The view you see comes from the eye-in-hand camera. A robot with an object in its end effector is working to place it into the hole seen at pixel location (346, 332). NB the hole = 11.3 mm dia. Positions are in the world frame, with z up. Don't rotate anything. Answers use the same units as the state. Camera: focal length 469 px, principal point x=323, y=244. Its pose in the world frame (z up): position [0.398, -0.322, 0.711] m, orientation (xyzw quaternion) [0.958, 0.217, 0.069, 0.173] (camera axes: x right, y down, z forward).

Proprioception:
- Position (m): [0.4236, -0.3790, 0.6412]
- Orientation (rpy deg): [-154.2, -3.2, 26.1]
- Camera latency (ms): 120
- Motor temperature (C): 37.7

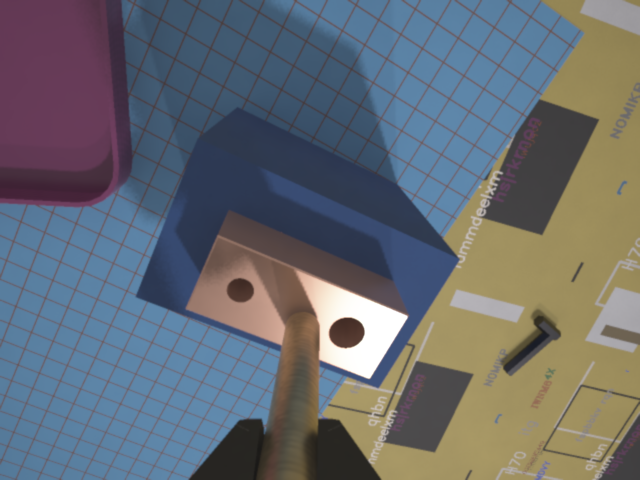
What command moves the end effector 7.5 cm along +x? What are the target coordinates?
[0.4986, -0.3790, 0.6412]
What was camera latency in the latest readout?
120 ms
